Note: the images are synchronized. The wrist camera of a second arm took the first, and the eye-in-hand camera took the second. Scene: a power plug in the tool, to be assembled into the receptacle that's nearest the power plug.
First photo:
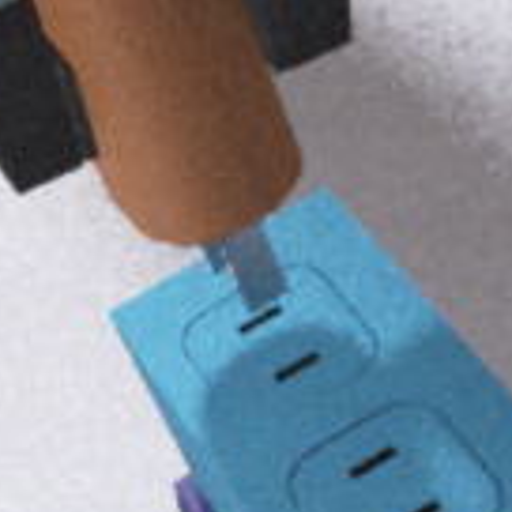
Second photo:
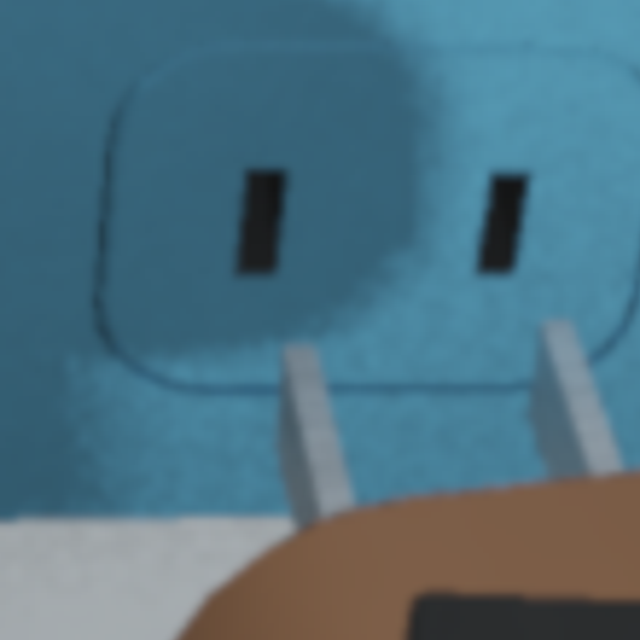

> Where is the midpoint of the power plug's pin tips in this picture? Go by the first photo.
(250, 283)
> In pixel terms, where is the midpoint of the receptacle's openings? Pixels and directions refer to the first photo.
(278, 343)
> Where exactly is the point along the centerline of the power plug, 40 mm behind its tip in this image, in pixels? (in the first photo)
(146, 41)
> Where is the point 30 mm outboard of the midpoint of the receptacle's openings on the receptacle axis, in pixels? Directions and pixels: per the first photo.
(207, 187)
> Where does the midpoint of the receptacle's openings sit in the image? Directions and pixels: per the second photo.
(383, 224)
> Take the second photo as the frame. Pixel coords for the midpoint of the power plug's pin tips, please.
(421, 375)
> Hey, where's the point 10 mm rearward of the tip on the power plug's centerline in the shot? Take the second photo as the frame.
(465, 528)
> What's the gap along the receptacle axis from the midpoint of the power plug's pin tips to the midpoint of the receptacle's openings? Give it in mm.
11.4 mm
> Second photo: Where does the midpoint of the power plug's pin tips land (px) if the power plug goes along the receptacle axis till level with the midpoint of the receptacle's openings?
(399, 225)
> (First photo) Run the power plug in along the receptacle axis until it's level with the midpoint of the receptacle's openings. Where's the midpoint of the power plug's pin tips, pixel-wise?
(276, 339)
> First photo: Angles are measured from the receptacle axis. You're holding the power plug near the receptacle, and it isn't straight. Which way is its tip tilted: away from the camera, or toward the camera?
toward
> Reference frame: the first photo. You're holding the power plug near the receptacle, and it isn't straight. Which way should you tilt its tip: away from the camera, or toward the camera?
away
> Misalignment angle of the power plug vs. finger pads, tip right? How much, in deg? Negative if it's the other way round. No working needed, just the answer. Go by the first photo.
5
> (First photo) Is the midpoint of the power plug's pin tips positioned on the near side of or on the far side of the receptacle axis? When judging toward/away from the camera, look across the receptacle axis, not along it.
far side
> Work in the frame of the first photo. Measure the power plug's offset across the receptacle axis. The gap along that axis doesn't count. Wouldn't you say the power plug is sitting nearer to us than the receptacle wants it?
No
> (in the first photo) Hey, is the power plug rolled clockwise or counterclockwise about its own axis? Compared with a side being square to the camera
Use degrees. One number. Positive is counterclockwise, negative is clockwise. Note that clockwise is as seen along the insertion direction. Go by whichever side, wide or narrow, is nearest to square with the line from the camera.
12
